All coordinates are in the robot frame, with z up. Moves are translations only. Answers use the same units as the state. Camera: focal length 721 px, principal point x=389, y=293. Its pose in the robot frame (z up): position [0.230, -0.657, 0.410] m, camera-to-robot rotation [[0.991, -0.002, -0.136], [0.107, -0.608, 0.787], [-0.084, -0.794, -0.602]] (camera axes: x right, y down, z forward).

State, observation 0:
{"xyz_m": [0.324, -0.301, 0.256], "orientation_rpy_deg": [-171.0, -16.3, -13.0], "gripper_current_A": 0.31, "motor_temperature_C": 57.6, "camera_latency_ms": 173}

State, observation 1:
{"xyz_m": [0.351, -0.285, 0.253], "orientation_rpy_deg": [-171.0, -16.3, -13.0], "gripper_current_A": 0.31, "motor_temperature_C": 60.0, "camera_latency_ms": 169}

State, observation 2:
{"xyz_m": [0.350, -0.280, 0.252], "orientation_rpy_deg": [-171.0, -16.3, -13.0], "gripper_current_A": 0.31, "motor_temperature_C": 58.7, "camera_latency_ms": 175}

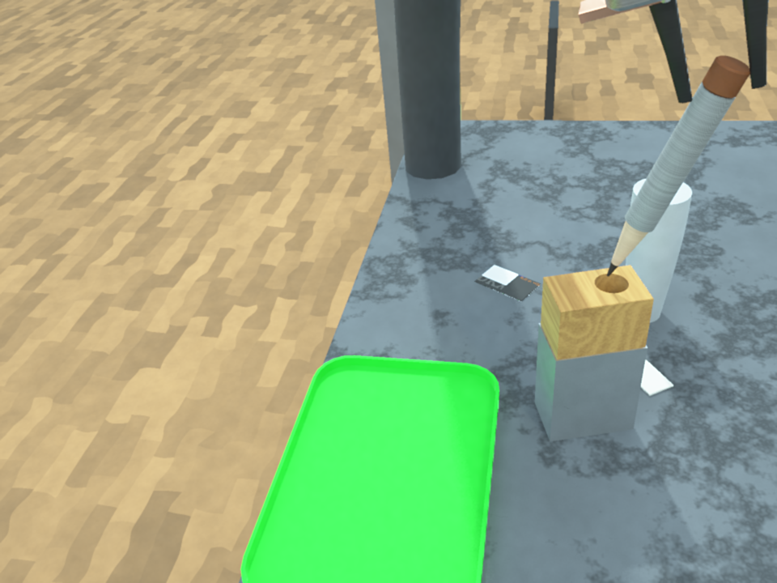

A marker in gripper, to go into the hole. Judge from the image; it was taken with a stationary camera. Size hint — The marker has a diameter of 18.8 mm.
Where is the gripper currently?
[0.350, -0.280, 0.252]

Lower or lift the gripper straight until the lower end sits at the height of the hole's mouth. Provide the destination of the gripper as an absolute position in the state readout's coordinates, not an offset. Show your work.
Now at [0.350, -0.280, 0.252]
Move by [0.000, 0.000, -0.008]
x: 0.350 + 0.000 = 0.350
y: -0.280 + 0.000 = -0.280
z: 0.252 - 0.008 = 0.244
Final answer: [0.350, -0.280, 0.244]

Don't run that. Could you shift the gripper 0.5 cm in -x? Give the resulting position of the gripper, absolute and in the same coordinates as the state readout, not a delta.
[0.345, -0.280, 0.252]

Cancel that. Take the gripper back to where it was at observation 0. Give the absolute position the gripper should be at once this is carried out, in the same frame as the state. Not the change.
[0.324, -0.301, 0.256]
